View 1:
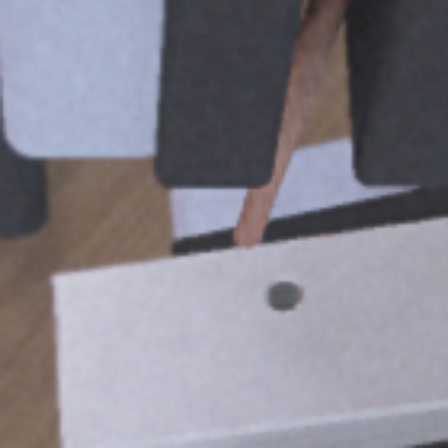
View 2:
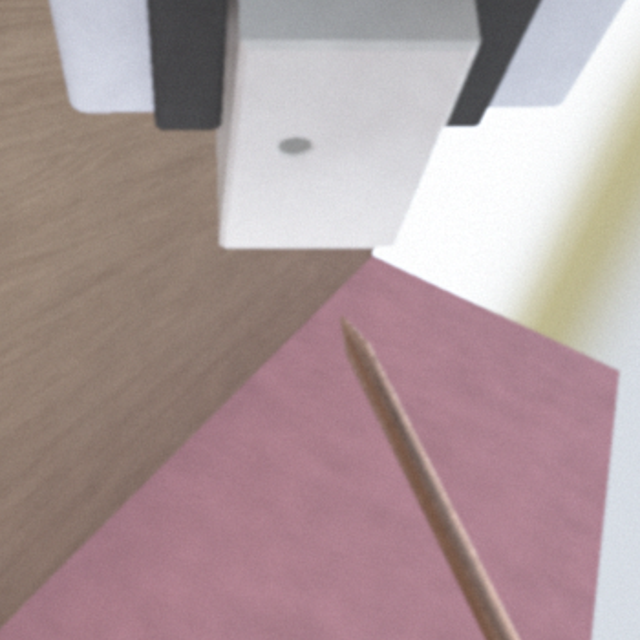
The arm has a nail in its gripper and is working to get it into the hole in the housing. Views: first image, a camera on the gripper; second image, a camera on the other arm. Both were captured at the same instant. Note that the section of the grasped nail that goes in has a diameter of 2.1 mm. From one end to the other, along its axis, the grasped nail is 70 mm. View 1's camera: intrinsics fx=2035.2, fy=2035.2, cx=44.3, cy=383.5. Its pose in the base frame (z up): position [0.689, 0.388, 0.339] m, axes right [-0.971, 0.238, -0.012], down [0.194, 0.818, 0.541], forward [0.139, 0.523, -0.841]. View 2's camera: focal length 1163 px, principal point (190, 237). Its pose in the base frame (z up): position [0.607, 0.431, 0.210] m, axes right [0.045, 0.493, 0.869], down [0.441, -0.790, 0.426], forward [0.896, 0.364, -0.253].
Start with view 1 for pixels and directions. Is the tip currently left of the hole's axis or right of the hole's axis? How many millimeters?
left, 2.1 mm
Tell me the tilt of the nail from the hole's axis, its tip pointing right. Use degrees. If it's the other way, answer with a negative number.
-7
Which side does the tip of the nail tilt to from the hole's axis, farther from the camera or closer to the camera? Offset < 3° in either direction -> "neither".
farther
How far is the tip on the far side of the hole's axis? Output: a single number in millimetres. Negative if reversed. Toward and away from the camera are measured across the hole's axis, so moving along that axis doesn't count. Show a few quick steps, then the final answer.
View 1: tip at (244, 244), hole at (283, 294)
View 2: tip at (341, 317), hole at (294, 148)
Let g be the gap along the axis, d the offset away from view 1's camera, and s the offset to the right in view 1
s ≈ -2.1 mm
In view 1 it looks 4.5 mm out along the axis: 0.49 g + 0.87 d + 0.01 s = 4.5
In view 2 it looks 13.8 mm out along the axis: 0.86 g - 0.01 d - 0.51 s = 13.8
Solving: g = 14.8 mm, d = -3.1 mm
So: -3.1
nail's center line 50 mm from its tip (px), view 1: (314, 41)
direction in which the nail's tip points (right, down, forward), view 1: [0.02, 0.15, 0.99]
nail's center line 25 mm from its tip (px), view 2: (487, 610)
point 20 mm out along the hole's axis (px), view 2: (307, 372)
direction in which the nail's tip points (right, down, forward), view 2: [-0.33, -0.76, 0.55]
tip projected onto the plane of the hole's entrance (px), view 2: (330, 158)
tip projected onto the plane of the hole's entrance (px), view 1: (266, 331)
